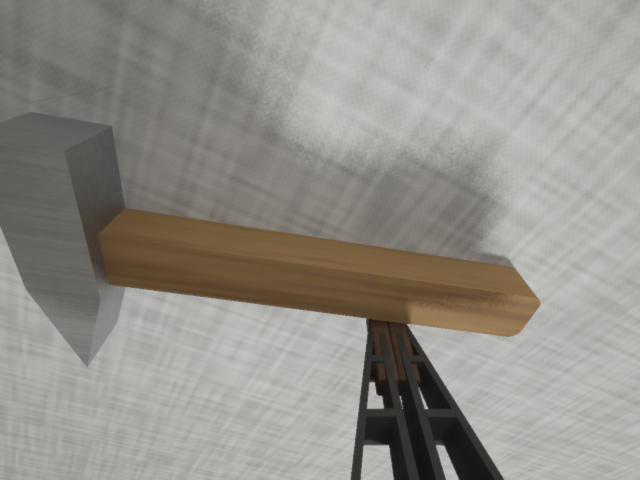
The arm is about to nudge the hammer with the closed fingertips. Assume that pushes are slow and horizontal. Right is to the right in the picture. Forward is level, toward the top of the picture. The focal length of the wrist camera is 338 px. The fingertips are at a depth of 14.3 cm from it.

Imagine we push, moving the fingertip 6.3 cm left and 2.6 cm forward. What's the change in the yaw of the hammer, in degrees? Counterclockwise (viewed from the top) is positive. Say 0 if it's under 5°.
11

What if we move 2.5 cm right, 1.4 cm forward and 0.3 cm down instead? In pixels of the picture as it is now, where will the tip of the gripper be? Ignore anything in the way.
(445, 284)

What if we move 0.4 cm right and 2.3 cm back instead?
(386, 350)
